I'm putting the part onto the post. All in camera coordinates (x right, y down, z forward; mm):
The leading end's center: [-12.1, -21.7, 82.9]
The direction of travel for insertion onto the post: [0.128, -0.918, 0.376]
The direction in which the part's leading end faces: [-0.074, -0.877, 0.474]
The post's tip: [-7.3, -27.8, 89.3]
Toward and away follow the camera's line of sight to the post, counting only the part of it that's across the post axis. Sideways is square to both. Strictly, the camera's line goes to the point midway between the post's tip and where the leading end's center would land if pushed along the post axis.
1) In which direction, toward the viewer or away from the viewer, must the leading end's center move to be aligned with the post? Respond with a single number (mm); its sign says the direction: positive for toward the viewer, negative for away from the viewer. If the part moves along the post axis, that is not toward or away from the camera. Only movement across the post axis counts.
-2.7

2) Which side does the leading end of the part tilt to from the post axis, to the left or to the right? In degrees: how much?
left, 10°

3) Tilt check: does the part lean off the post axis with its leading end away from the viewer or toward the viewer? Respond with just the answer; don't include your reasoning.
away

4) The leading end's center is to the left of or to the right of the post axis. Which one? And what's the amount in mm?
left, 4.4 mm
